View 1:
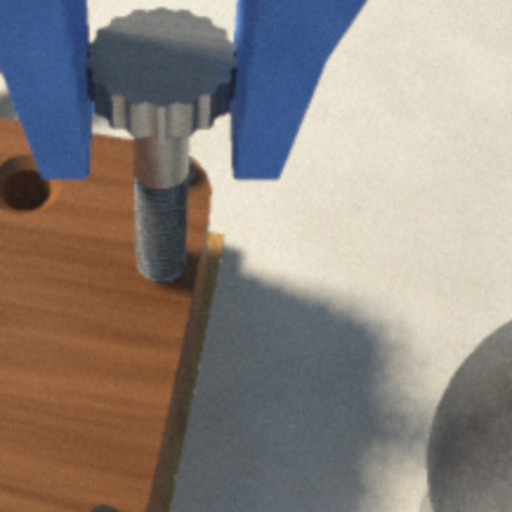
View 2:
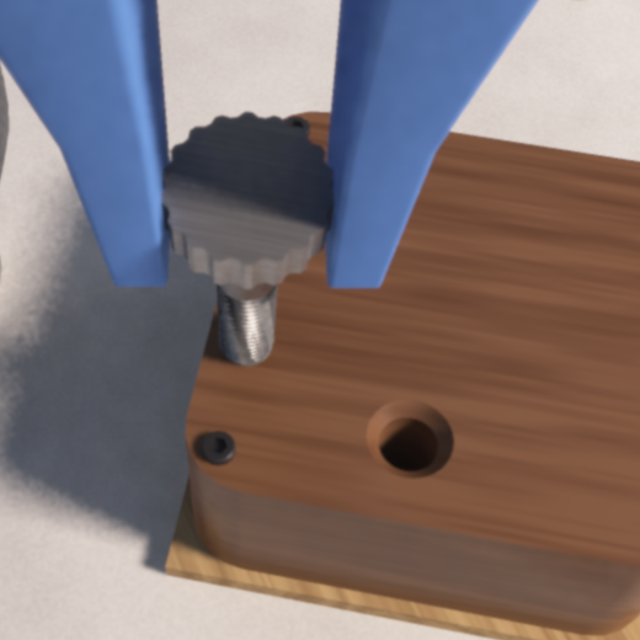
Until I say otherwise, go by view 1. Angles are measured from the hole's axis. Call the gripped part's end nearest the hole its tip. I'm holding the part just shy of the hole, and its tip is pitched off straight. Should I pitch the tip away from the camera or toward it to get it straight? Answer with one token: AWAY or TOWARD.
AWAY
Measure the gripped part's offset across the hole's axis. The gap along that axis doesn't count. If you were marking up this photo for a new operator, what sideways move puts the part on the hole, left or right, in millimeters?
Left, 20.5 mm
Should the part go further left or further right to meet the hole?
left
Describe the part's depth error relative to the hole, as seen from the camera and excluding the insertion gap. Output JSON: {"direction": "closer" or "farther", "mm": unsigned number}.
{"direction": "closer", "mm": 18.2}
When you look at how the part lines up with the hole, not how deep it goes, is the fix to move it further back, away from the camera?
Yes
